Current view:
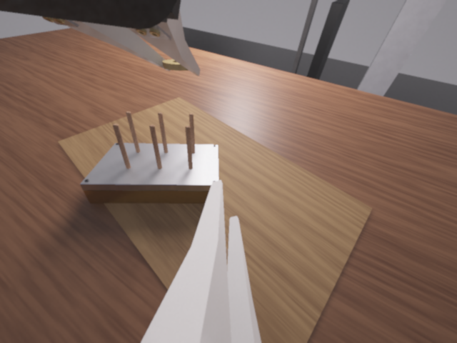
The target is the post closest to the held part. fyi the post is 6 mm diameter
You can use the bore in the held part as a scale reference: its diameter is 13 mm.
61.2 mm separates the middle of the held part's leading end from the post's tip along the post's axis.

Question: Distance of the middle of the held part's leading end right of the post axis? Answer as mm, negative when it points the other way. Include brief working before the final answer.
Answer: Leading end at (179, 67), post at (187, 126)
Gap along the axis ≈ 61.2 mm
Pushed straight on, it lands at (184, 126)
Its miss has a component of 2.8 px left
Scale that way ≈ 0.87 px/mm
Offset = 2.8 / 0.87 = 3.2 mm
Final answer: -3.2

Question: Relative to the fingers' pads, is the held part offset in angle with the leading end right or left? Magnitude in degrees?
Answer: Can't tell exactly from this view: probably between 40° left and 36° right. A closer look or another angle would help.

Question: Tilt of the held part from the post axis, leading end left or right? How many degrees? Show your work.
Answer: Leading end at (179, 67)
10 mm back along its center line: (178, 56)
If it were straight, that would be at (178, 56)
The difference has a component of 0.0 px right
At about 1.08 px/mm, that's 0.0 / 1.08 = 0.0 mm
Its rear end leans asin(0.0 / 10) = 0° that way
Final answer: 0°

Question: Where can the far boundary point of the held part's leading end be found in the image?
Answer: (179, 65)

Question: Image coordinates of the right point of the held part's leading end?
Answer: (195, 68)

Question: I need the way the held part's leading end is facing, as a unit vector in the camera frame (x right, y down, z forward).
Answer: [-0.05, 0.80, 0.60]

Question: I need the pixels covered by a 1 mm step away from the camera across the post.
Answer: 0.3

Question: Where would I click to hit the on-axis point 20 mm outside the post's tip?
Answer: (186, 109)
